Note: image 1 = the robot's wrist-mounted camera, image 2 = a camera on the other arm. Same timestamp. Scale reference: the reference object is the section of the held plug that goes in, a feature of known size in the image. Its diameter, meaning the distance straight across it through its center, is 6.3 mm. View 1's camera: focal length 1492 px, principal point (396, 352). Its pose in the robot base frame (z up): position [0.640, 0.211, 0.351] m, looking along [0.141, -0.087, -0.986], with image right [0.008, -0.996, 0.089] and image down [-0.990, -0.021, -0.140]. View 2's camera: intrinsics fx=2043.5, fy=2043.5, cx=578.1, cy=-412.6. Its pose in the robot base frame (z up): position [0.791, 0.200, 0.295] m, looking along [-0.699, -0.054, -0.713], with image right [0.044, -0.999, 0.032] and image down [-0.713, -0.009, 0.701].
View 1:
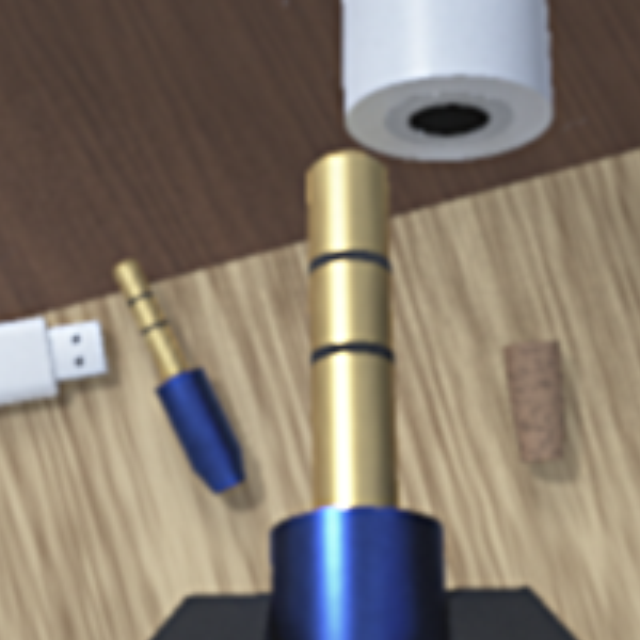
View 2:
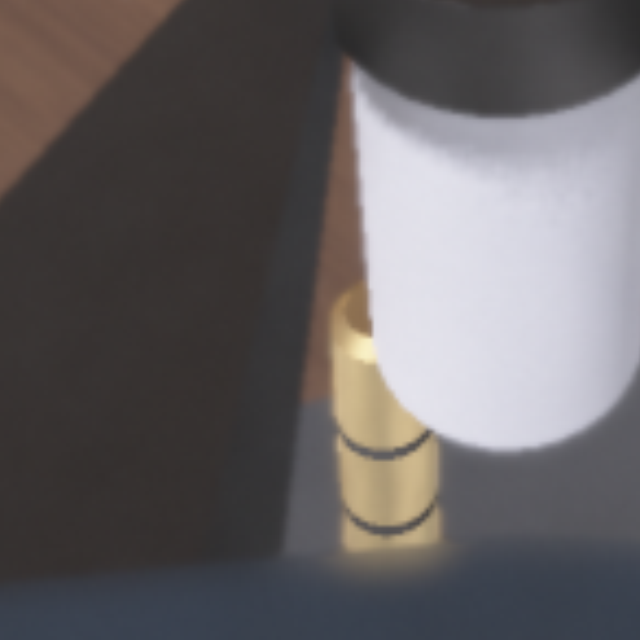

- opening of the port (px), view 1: (448, 120)
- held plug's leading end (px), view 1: (347, 164)
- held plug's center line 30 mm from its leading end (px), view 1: (357, 531)
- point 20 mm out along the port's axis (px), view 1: (458, 366)
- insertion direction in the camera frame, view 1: [-0.03, -0.96, 0.26]
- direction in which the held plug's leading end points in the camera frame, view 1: [-0.04, -0.92, 0.38]
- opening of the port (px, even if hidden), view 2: (509, 321)
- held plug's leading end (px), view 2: (381, 308)
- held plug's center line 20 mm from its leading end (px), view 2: (391, 516)
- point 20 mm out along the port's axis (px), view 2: (510, 498)
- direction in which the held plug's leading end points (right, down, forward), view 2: [0.01, -0.87, -0.50]
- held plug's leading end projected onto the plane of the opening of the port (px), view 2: (379, 282)
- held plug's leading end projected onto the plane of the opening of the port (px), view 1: (346, 133)

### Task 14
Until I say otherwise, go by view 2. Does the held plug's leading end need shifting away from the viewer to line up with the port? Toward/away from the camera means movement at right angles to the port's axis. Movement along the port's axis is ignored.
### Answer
no

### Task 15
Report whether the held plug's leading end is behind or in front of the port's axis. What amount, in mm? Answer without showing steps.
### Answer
behind, 3.2 mm

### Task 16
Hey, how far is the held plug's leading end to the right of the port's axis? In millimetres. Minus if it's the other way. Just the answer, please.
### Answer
-7.7

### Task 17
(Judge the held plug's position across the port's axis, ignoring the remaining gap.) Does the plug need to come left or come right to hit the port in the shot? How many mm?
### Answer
Right, 7.7 mm

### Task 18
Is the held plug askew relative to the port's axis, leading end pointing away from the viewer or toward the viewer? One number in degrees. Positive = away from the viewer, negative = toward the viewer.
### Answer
7

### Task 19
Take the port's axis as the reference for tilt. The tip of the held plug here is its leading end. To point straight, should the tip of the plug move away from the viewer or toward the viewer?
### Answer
toward

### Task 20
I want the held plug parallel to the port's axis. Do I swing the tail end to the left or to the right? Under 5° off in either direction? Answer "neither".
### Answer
neither

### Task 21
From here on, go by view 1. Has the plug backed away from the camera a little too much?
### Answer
Yes

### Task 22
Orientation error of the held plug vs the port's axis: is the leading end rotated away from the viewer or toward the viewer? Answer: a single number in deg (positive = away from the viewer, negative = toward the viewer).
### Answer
7

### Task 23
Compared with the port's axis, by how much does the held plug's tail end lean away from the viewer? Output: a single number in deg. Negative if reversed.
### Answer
-7

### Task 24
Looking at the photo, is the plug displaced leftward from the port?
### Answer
Yes

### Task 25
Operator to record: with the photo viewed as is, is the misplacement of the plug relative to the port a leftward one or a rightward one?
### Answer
Leftward
